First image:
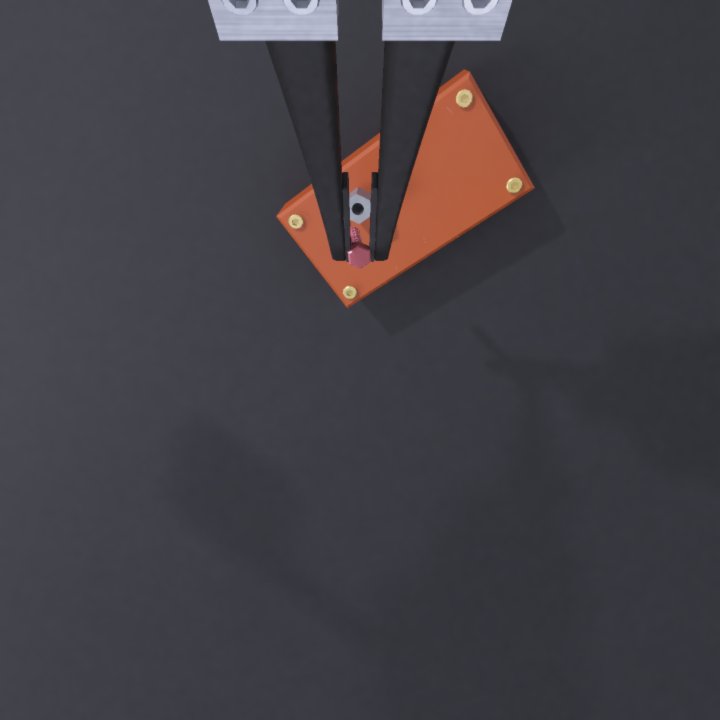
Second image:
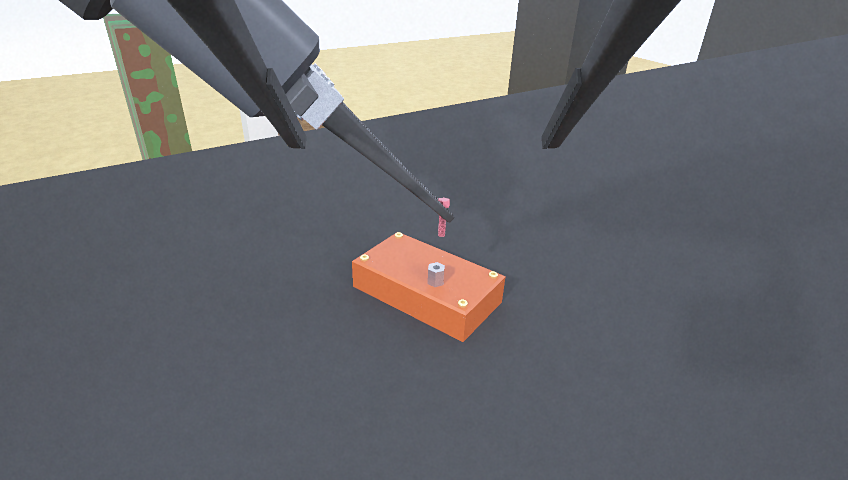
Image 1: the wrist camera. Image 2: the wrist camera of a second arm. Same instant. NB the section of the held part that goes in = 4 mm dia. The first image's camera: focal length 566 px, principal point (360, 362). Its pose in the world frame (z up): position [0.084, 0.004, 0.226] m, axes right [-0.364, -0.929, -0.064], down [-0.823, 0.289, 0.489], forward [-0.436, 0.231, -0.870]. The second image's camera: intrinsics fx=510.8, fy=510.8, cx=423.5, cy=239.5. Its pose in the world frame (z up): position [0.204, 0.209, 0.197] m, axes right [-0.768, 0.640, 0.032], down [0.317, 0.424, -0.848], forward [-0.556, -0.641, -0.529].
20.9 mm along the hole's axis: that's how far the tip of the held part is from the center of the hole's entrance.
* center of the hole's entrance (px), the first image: (357, 209)
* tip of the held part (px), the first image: (353, 232)
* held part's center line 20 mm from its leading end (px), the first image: (359, 256)
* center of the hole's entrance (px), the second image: (436, 267)
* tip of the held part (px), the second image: (441, 235)
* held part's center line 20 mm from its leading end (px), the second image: (443, 200)
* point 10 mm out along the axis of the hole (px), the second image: (437, 252)
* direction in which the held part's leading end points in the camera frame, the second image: [-0.04, 0.93, 0.37]
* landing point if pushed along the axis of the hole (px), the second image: (439, 266)
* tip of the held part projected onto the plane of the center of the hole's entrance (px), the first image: (357, 214)
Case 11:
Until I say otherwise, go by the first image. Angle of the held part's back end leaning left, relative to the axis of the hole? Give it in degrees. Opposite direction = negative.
-9
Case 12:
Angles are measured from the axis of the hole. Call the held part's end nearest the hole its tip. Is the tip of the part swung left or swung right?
It's swung left.
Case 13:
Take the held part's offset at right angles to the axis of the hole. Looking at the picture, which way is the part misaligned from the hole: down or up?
Down
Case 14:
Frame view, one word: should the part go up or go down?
up
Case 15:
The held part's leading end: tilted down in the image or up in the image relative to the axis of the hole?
up
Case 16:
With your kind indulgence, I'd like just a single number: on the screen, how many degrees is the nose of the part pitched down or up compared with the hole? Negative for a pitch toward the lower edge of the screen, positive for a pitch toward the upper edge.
+4°
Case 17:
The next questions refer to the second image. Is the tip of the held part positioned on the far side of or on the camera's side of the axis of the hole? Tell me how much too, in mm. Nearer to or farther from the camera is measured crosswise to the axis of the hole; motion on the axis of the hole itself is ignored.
far side, 1 mm
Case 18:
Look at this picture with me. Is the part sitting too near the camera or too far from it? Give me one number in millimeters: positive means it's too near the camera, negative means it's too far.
-1 mm
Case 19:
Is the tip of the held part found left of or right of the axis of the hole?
right
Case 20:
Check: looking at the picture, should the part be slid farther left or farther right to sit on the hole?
Farther left
